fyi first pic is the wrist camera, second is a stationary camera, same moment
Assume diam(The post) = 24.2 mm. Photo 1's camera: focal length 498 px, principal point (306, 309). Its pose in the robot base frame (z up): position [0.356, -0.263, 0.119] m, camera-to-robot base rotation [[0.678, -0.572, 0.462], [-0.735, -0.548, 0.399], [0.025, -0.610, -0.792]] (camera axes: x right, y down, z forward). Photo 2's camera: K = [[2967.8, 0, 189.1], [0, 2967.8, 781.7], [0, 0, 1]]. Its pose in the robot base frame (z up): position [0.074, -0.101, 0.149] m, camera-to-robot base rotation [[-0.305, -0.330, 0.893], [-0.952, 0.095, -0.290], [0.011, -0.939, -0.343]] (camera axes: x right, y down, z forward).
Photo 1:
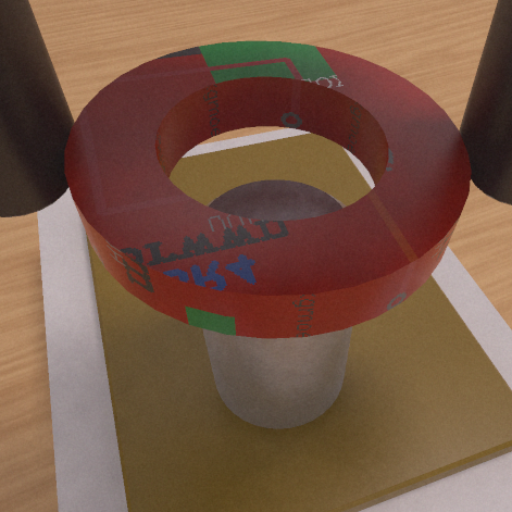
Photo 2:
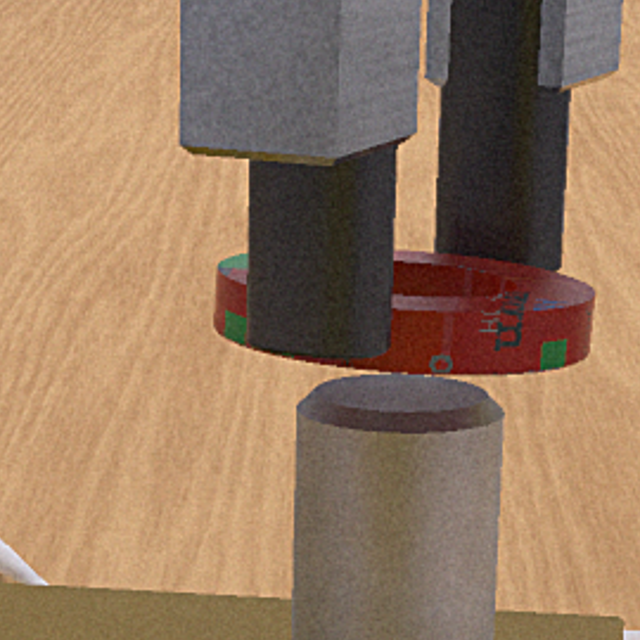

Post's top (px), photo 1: (275, 228)
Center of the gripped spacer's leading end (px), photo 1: (273, 188)
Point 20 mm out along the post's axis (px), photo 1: (270, 79)
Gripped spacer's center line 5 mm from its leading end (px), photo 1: (273, 154)
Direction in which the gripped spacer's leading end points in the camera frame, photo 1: [-0.07, 0.58, 0.81]
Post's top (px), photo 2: (400, 392)
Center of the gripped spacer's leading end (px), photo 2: (400, 338)
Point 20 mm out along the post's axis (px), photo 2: (407, 219)
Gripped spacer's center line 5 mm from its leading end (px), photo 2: (404, 295)
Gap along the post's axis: 6.2 mm
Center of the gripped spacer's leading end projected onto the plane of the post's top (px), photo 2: (398, 392)
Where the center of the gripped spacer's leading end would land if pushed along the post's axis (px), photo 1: (274, 227)
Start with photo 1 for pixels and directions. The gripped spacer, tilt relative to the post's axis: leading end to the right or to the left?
Left
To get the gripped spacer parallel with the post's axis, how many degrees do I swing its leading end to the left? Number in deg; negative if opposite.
-2
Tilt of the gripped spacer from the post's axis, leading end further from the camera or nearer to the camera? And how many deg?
Further, 2°
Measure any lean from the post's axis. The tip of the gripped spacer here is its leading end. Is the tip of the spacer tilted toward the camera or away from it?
away
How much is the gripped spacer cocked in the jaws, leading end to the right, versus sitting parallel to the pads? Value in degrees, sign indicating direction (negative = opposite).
-2
